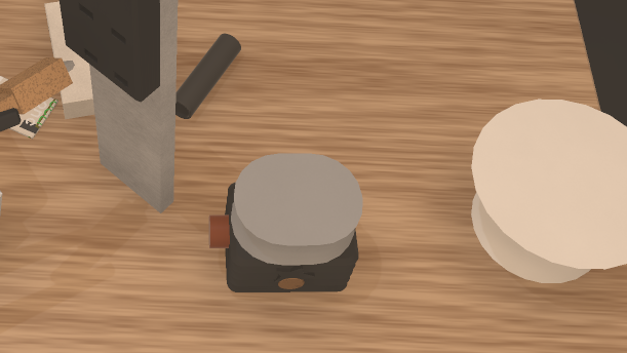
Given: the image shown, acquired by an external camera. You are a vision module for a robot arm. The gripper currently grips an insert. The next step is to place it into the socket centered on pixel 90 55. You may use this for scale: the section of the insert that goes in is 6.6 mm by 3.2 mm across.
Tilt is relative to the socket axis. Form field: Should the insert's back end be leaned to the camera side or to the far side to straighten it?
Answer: The back end should be leaned 7° to the far side.

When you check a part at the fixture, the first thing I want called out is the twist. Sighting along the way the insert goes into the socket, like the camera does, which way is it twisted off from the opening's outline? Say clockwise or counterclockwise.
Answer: counterclockwise

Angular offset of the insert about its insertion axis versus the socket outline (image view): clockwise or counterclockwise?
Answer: counterclockwise

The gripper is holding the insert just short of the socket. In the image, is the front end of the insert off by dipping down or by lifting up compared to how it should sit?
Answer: down

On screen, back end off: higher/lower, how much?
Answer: Higher, 6°

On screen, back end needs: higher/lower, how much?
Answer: Lower, 6°

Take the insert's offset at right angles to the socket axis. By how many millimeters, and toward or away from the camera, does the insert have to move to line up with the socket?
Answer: 5.6 mm toward the camera.

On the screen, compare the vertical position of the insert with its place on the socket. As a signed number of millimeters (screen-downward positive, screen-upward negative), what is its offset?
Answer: -2.7 mm

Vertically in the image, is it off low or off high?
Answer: High
